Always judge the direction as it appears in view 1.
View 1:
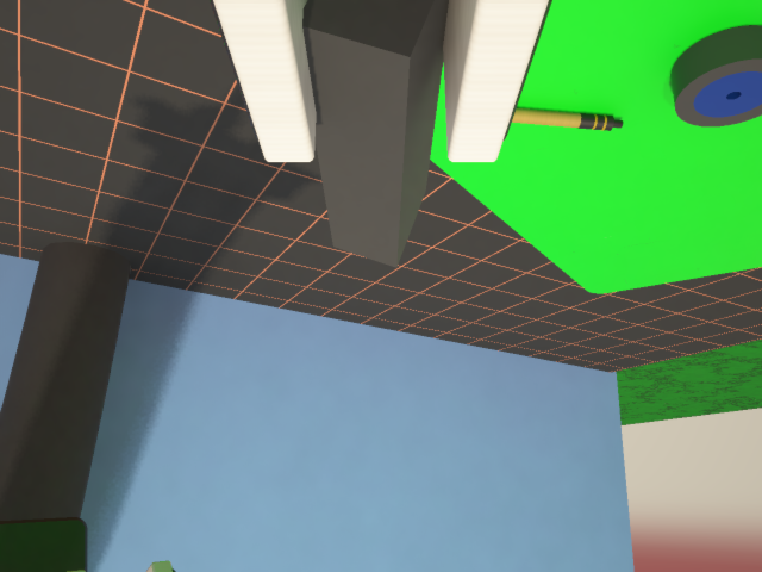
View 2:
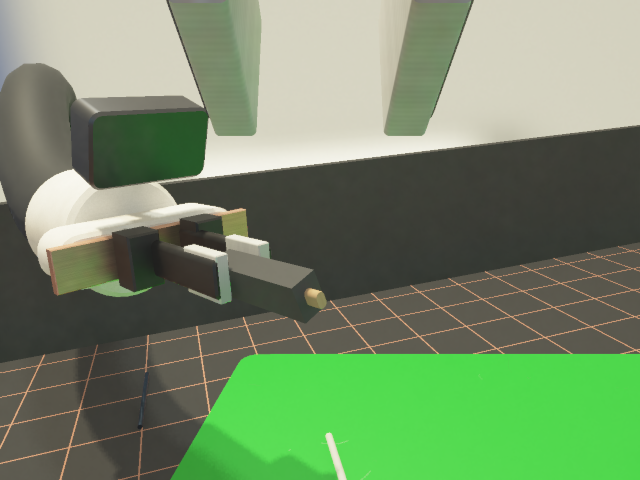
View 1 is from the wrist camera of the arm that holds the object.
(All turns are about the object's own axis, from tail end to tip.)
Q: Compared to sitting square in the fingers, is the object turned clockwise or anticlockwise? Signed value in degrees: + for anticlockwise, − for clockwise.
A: -20

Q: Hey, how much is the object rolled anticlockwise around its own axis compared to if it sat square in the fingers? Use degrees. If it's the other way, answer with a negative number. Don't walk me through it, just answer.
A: -20
